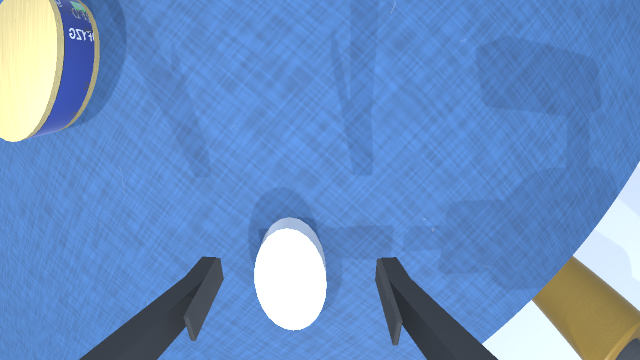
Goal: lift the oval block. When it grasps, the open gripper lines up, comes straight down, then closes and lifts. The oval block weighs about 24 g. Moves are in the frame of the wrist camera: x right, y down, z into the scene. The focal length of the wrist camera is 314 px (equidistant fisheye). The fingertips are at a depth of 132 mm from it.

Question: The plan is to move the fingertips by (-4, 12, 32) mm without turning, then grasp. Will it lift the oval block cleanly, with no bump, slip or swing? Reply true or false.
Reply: true
